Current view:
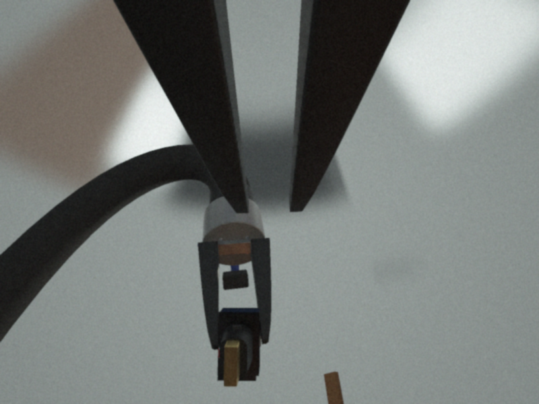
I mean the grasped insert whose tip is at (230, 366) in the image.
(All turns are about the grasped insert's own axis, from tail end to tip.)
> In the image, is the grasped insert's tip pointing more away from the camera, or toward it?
Toward
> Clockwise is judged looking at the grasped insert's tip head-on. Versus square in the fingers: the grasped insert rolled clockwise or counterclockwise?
Clockwise
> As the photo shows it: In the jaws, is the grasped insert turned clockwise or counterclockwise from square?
Clockwise
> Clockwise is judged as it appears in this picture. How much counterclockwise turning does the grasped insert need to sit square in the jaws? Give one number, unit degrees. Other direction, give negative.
4.3
